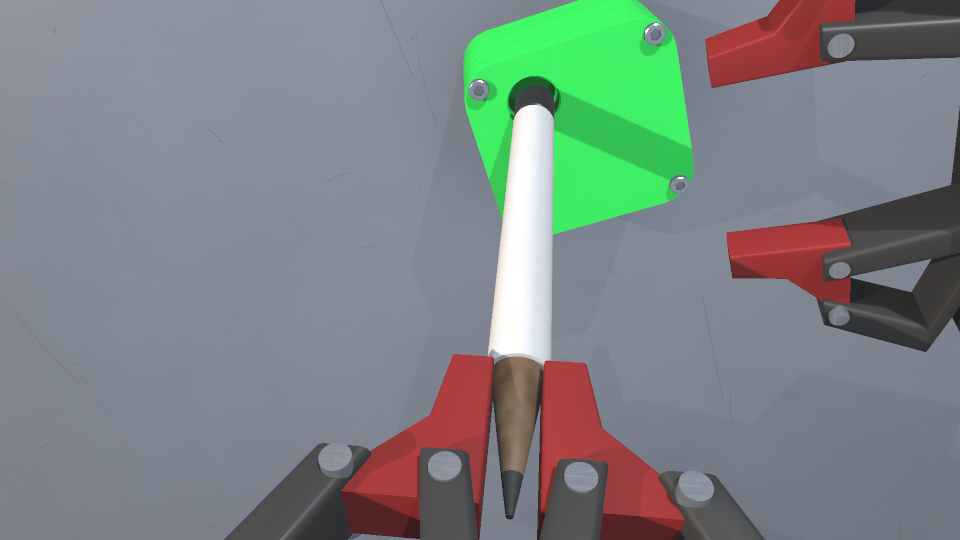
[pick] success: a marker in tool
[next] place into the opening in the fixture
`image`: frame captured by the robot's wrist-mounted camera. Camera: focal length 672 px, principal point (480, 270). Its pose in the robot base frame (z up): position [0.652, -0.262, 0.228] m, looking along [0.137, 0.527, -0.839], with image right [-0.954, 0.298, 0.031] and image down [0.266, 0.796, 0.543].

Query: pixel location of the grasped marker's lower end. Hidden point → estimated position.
(535, 102)

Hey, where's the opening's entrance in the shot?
(533, 102)

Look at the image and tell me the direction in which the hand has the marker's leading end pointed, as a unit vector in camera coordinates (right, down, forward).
[0.09, -0.64, 0.76]

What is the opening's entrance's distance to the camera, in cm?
20.1 cm

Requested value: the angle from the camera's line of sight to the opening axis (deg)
20

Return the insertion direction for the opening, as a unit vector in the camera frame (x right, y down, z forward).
[-0.03, -0.54, 0.84]

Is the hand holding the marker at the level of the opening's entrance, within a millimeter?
yes

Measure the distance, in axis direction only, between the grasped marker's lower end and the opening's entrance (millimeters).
0.9

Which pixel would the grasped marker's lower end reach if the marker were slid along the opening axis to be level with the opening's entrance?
(534, 101)

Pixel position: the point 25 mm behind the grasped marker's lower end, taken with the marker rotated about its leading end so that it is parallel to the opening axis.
(544, 134)

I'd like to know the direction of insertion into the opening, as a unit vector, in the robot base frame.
[0.00, 0.00, -1.00]

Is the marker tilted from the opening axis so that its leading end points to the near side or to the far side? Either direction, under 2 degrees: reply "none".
near side

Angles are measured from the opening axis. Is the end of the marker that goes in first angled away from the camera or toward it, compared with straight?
toward

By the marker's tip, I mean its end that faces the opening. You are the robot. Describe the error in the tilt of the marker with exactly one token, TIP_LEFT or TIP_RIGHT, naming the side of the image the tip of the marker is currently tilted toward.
TIP_RIGHT

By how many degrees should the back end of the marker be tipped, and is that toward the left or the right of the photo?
9°, toward the right.

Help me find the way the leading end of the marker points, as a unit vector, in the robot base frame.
[-0.15, -0.08, -0.99]

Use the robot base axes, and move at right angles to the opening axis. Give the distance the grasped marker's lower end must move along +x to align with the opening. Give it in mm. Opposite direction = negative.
0.3
